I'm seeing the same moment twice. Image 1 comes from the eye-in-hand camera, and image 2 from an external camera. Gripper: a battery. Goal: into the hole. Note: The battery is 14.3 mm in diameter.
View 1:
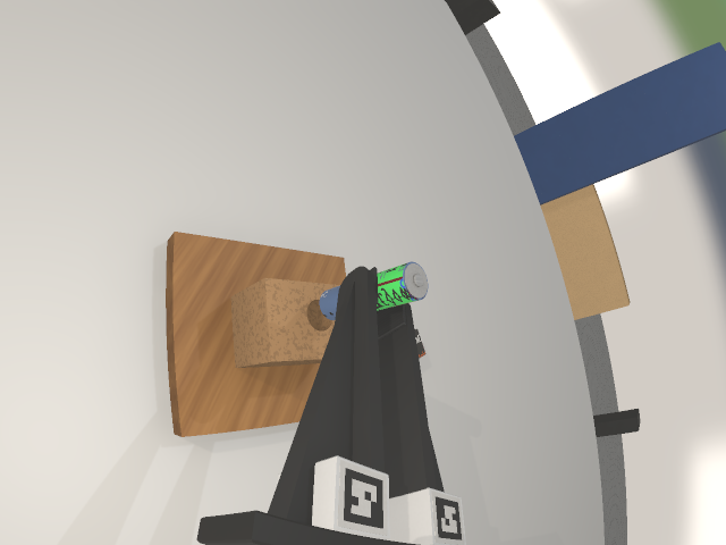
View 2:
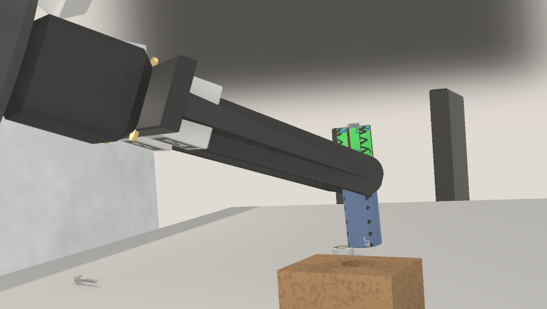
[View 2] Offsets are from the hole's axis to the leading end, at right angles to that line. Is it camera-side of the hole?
No.
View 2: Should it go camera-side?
Yes.
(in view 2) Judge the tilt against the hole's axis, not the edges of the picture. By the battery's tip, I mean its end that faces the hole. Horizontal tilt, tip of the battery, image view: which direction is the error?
Right
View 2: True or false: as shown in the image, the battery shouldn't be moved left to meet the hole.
False
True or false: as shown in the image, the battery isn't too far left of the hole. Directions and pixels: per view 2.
True
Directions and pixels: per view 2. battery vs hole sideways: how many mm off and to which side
3 mm, right
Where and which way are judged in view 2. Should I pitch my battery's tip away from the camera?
No.
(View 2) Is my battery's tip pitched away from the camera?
Yes.
